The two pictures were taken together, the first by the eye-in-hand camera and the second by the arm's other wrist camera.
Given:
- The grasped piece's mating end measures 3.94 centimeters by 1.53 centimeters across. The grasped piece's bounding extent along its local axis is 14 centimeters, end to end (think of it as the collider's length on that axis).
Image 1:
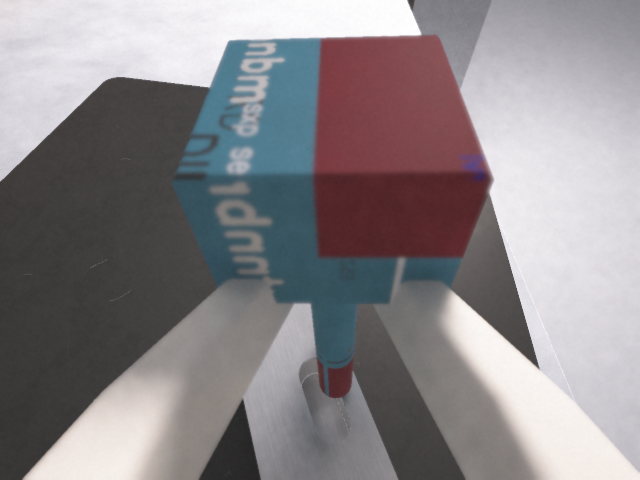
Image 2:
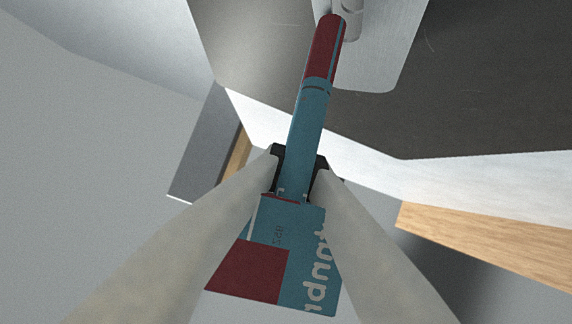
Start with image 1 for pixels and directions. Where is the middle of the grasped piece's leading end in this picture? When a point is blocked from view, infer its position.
x=335, y=357
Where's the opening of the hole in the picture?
x=323, y=397
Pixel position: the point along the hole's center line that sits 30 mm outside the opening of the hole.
x=321, y=372
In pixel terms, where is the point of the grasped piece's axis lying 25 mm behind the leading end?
x=335, y=334
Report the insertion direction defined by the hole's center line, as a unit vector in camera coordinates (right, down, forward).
[0.03, 0.64, 0.77]
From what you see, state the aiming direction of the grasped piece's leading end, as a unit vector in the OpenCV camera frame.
[0.04, 0.64, 0.77]
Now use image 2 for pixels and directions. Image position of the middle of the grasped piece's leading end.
x=326, y=37
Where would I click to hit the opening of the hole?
x=347, y=16
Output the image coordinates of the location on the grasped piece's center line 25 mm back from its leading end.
x=317, y=75
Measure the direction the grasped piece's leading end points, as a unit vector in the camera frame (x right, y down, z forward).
[0.24, -0.96, 0.12]
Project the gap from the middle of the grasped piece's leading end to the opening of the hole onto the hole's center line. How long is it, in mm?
0 mm
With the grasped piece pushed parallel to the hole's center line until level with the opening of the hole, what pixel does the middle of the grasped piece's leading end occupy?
x=326, y=36
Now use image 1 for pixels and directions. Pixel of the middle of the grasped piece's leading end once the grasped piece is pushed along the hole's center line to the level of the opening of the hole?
x=335, y=357
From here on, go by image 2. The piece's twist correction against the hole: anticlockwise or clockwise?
The twist correction is anticlockwise.
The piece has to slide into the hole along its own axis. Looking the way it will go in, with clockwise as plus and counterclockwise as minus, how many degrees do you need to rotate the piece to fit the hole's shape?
-20.9°
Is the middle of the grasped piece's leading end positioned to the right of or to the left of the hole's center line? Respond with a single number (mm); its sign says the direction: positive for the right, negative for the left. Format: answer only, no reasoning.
-8
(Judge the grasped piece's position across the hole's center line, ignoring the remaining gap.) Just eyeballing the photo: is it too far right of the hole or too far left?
It's too far left.
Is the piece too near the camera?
No
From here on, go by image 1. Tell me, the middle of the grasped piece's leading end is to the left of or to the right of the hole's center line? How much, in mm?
6 mm right
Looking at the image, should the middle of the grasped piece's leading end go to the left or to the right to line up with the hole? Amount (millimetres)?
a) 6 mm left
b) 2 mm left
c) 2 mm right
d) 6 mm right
a
